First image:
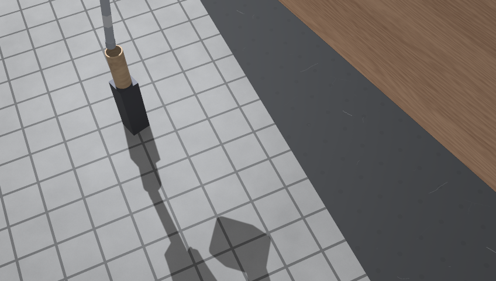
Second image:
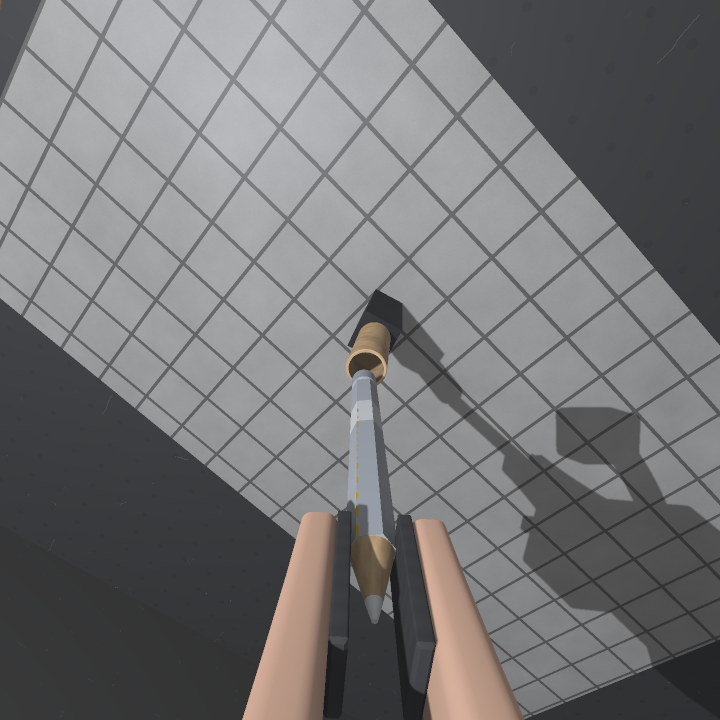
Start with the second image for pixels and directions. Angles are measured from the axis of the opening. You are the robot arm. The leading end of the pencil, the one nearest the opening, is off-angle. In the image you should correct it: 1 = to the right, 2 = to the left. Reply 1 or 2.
1

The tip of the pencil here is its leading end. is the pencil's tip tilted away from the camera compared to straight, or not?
yes

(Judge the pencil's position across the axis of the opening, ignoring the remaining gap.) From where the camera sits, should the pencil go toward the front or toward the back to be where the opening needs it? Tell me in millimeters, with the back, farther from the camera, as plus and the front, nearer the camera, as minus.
-1.5 mm

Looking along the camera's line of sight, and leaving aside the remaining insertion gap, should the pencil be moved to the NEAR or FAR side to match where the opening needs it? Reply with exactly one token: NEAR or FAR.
NEAR
